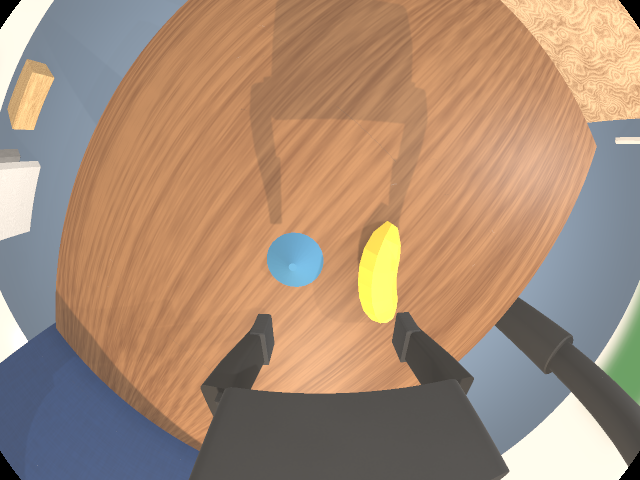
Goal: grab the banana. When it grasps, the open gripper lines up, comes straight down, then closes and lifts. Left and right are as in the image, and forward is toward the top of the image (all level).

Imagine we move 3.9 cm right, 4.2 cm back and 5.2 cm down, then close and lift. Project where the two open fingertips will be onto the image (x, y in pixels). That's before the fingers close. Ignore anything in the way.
(326, 335) and (411, 330)

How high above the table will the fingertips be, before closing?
1.7 cm

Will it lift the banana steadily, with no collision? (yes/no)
no

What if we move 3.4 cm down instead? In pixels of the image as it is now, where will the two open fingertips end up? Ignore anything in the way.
(280, 306) and (383, 305)

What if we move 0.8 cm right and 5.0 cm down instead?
(291, 298) and (387, 297)
